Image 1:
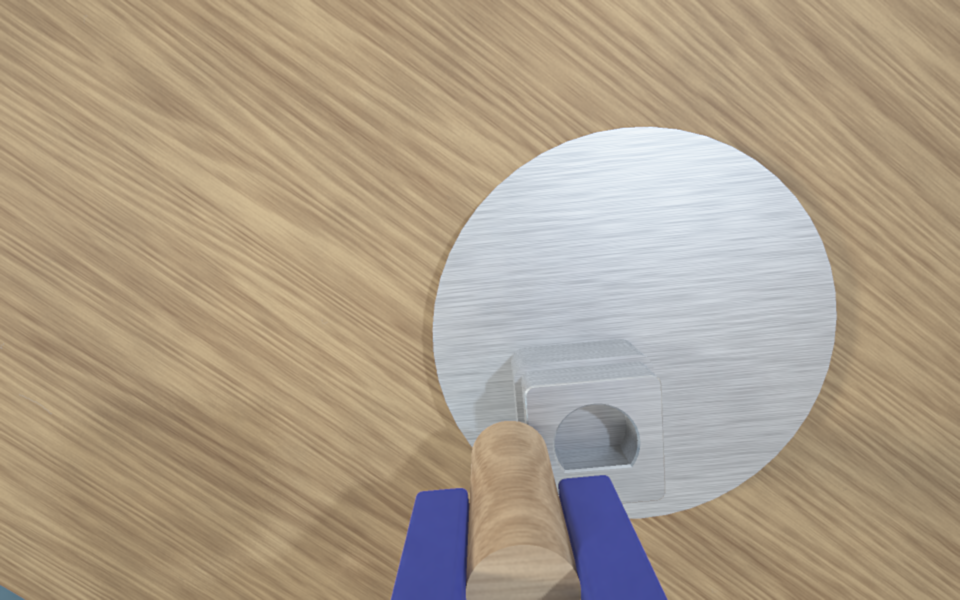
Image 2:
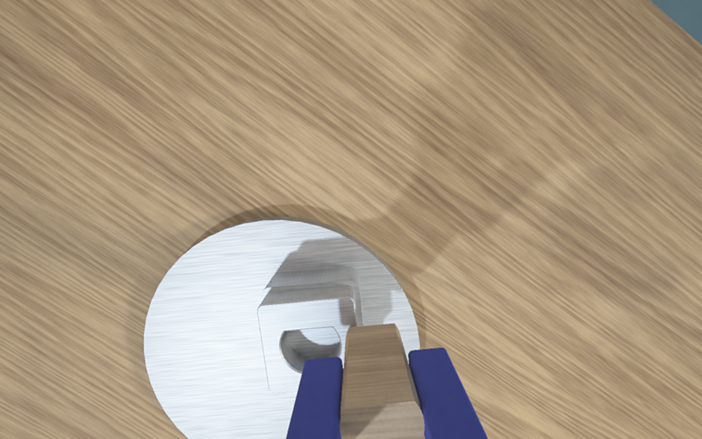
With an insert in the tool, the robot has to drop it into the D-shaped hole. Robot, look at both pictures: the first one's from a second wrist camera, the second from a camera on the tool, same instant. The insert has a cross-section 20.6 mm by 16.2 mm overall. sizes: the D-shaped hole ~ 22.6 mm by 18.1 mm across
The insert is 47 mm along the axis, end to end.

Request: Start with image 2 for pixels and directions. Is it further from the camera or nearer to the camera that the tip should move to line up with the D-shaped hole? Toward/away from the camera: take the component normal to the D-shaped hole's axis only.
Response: further
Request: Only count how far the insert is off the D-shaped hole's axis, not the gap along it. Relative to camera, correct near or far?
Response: Far
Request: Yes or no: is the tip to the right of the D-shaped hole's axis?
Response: yes
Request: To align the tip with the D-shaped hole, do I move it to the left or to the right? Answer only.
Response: left
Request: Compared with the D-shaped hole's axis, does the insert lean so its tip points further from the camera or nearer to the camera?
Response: further
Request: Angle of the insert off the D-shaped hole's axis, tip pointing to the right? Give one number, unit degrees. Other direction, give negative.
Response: 0
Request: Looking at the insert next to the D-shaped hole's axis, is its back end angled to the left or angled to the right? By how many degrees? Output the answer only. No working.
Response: 0°
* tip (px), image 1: (509, 455)
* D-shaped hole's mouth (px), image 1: (596, 445)
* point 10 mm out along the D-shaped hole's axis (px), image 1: (605, 463)
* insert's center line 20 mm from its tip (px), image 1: (514, 501)
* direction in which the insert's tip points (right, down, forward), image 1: [0.01, -0.22, 0.97]
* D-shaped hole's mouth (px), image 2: (310, 346)
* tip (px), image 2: (373, 340)
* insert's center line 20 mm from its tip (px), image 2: (376, 368)
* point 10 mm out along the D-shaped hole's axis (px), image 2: (306, 361)
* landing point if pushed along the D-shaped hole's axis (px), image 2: (373, 339)
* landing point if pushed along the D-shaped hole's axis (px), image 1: (509, 454)
